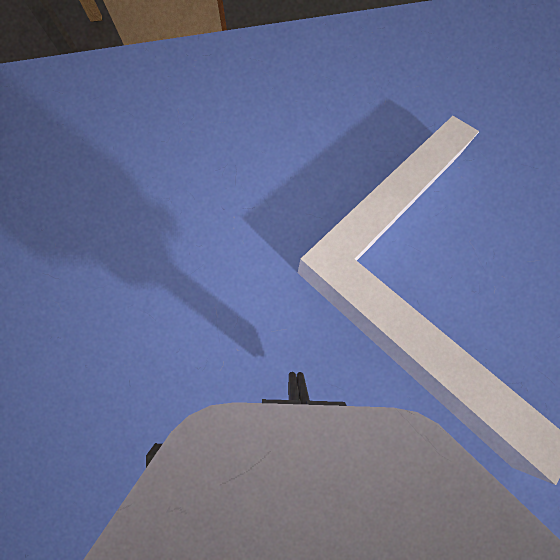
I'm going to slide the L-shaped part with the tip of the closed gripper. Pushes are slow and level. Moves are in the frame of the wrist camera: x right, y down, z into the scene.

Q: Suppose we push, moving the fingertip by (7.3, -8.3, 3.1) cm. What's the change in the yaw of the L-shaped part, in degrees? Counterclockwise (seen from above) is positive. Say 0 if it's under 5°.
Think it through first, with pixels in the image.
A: The push goes from (295, 382) to (407, 233).
In the image, it goes mostly up.
The center of mass is at (406, 260).
The push's line passes left of the center of mass.
Pushing up, left of the center of mass, turns it clockwise.
Answer: -11

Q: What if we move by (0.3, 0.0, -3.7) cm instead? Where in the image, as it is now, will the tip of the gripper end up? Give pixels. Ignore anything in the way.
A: (311, 422)

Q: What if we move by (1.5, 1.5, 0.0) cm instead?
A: (324, 411)

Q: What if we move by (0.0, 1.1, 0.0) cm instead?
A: (295, 404)

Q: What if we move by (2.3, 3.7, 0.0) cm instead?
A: (339, 453)
